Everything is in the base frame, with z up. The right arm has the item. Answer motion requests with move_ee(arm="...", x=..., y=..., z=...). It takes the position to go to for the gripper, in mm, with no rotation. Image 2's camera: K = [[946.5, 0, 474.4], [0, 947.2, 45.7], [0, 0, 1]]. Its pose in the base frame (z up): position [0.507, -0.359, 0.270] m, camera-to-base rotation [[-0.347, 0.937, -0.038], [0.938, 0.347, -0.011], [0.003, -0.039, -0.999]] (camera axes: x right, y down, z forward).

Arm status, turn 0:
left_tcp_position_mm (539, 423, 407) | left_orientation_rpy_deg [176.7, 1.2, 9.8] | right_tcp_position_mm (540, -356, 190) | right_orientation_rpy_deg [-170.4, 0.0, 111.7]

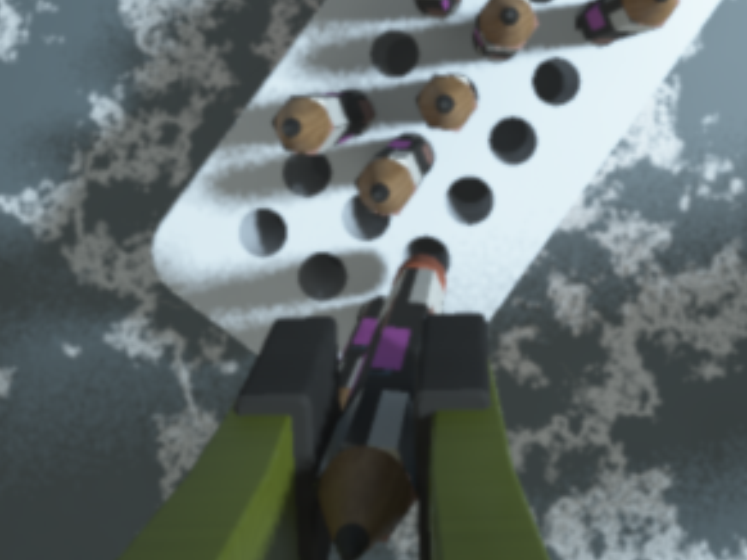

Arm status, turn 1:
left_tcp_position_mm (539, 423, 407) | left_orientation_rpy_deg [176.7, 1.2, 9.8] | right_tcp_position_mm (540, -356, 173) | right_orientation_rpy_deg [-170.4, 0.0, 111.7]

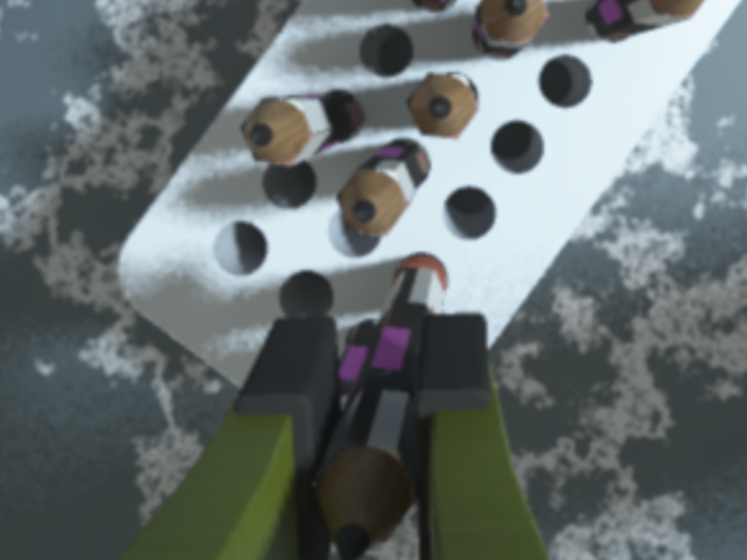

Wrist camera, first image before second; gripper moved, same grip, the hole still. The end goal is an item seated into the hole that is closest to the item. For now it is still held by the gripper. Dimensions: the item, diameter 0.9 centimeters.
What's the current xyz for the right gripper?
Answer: (540, -356, 173)
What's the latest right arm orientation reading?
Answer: [-170.4, 0.0, 111.7]
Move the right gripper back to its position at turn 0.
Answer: move_ee(arm="right", x=540, y=-356, z=190)
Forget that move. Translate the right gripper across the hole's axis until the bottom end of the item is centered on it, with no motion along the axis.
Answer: move_ee(arm="right", x=540, y=-356, z=173)
